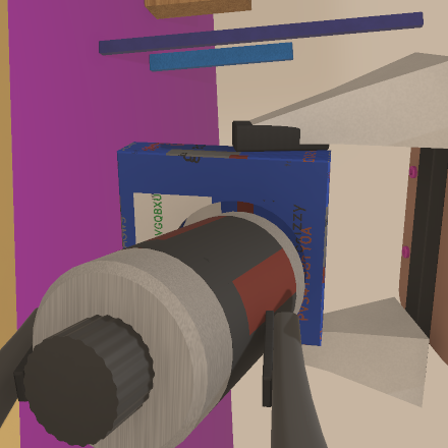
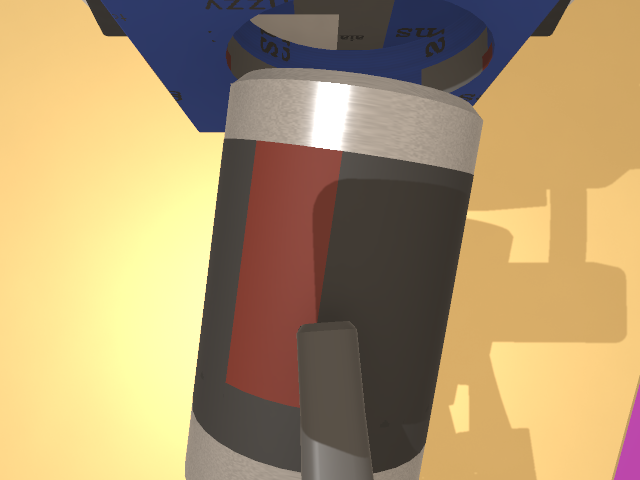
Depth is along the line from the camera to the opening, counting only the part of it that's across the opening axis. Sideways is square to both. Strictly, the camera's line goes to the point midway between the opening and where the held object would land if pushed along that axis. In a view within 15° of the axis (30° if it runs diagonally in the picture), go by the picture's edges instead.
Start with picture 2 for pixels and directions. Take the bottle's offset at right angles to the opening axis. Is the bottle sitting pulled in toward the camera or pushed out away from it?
Pulled in toward the camera, 3.4 mm.
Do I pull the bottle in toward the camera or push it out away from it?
Push it out away from the camera, 3.4 mm.
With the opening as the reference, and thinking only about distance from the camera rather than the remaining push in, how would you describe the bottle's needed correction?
Further from the camera
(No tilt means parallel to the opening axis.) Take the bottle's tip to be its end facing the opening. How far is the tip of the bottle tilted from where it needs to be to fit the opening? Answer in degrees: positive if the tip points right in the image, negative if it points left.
+9°
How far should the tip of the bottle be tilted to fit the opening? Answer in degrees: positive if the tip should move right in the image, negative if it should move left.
-9°
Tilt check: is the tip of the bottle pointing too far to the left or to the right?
right
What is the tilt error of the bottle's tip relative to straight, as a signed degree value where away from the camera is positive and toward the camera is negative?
-12°
